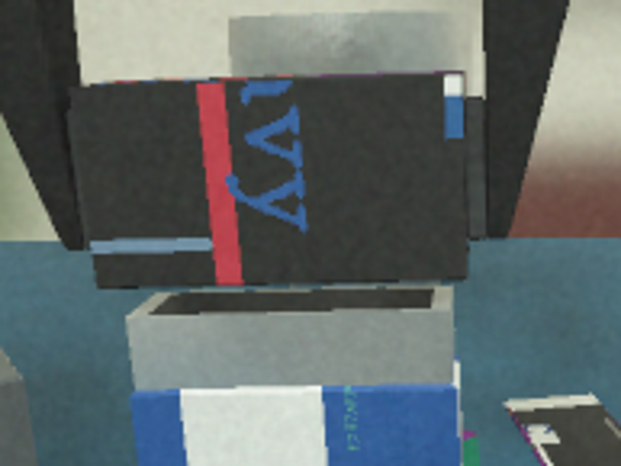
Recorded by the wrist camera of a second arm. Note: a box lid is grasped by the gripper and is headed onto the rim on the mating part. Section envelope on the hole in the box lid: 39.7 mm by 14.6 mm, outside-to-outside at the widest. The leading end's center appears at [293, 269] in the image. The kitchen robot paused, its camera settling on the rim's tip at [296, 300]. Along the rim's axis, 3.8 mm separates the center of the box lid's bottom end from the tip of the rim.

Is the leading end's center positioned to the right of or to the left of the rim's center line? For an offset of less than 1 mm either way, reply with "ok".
ok
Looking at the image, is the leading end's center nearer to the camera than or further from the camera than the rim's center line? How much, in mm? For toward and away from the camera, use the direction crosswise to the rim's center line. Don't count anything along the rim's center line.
0 mm
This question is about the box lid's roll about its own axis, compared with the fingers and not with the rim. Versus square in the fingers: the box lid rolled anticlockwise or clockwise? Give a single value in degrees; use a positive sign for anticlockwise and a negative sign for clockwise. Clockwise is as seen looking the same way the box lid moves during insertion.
0.0
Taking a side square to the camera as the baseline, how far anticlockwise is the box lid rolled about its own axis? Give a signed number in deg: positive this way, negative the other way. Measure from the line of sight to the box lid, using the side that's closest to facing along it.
-10.2
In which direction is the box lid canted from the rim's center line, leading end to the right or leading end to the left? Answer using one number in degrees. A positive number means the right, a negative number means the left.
0.0
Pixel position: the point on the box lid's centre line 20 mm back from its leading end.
[280, 99]
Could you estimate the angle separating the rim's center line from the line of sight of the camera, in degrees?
77.0 degrees
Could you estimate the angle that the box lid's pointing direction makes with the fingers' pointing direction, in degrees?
0.0 degrees
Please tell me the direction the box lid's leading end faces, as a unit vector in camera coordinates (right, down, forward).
[0.03, 0.95, 0.32]
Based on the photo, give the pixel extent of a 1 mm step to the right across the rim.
8.3
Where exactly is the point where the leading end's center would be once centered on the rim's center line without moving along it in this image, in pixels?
[293, 269]
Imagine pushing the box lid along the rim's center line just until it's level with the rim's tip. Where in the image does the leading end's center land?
[296, 300]
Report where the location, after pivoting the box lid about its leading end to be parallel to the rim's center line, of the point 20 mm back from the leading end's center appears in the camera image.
[280, 99]
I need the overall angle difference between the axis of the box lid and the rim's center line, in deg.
0.0 degrees
